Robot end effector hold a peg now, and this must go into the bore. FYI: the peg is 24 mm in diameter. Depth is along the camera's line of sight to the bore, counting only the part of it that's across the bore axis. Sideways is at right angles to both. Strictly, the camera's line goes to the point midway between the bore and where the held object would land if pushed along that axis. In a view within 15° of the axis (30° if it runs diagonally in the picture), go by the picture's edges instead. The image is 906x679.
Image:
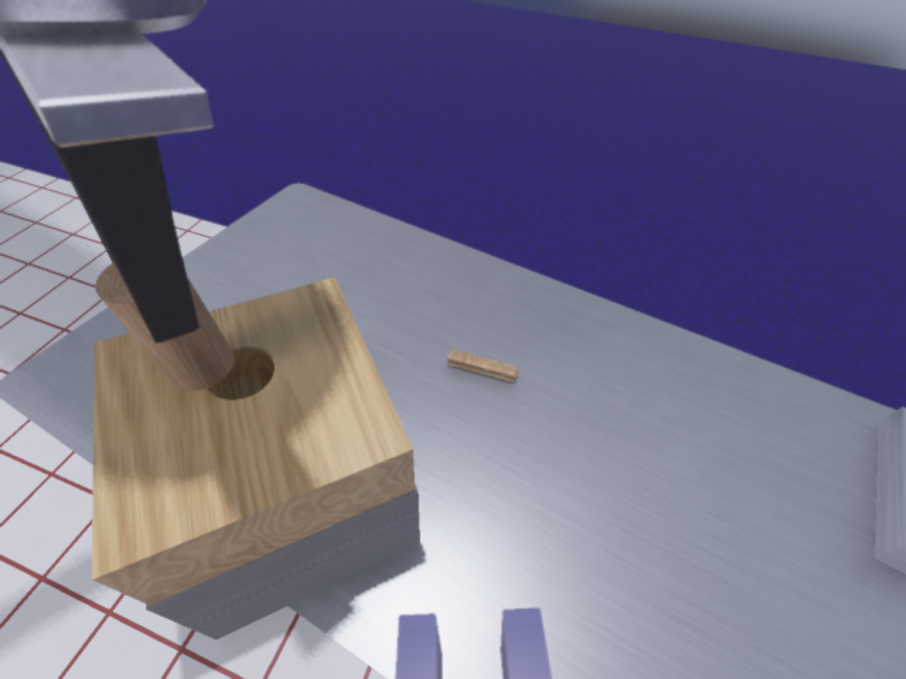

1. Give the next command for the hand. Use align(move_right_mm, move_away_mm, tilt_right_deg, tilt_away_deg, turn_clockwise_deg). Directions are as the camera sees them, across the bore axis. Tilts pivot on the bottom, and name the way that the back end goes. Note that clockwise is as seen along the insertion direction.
align(10.9, -9.1, 3, 0, 0)
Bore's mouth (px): [241, 371]
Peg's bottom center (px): [202, 364]
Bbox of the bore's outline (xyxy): [207, 347, 274, 398]
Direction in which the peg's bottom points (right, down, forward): [-0.01, 0.62, 0.78]
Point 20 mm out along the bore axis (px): [224, 339]
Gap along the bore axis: 3.4 mm
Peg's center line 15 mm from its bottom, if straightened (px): [187, 340]
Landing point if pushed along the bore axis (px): [205, 370]
